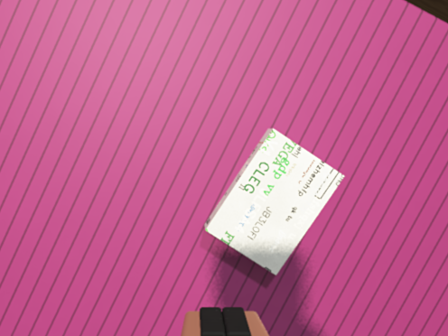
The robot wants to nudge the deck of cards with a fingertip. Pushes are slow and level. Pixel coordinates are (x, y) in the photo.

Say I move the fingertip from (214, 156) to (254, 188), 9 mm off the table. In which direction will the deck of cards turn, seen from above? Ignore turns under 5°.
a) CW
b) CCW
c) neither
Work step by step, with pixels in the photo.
In the photo, it goes mostly right.
The center of mass is at (272, 201).
The push's line passes through the center of mass.
Pushing right, through the center of mass, slides it with almost no turn.
Answer: c
